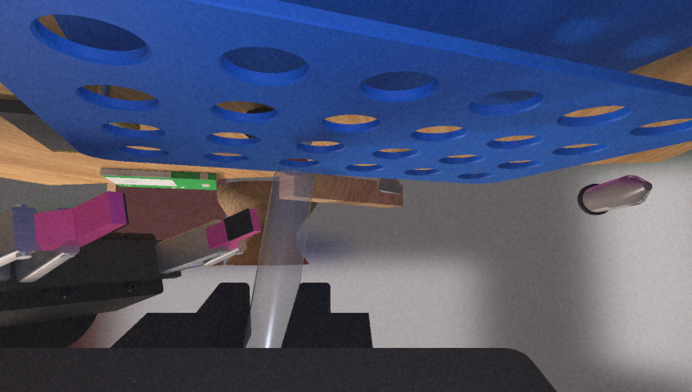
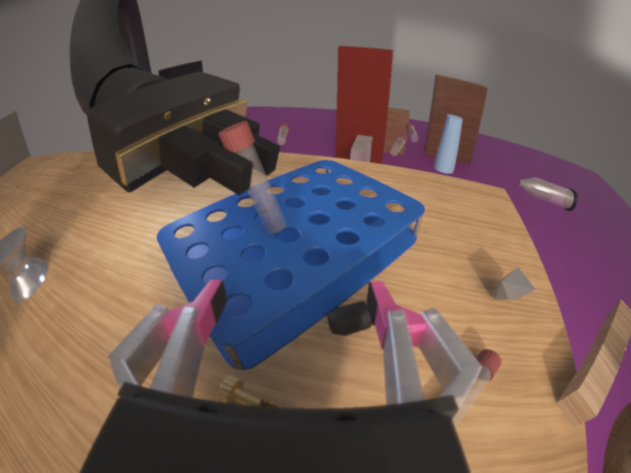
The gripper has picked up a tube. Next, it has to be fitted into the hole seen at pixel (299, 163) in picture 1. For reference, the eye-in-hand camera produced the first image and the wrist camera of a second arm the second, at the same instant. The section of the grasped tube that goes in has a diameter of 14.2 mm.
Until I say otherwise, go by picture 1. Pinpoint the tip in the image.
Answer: [294, 176]

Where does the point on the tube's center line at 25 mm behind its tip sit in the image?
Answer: [283, 244]

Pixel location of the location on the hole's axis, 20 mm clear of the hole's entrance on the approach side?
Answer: [299, 210]

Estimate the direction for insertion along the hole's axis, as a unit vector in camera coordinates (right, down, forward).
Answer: [0.00, -0.99, 0.12]

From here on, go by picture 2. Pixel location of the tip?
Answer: [276, 227]

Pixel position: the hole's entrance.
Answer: [316, 255]

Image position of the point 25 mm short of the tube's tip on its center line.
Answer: [263, 197]

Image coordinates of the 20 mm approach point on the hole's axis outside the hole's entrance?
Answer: [316, 232]

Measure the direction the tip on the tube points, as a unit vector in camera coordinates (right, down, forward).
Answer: [0.28, 0.76, 0.58]

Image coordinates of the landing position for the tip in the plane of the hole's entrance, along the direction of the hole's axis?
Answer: [278, 240]

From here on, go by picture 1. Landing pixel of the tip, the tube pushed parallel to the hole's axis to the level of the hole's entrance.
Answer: [294, 145]

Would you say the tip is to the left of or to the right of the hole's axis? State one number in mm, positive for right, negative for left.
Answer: -2.0

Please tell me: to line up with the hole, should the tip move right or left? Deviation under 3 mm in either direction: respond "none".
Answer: none

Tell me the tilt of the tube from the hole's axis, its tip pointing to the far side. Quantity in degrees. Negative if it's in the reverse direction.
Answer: 15

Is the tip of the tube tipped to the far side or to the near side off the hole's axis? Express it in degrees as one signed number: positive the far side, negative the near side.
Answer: 15

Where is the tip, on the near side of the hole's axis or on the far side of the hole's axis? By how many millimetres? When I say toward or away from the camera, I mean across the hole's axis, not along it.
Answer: 30.9 mm to the near side

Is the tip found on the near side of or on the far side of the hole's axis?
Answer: near side

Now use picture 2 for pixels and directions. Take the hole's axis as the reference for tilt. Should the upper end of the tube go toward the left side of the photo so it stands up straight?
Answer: No
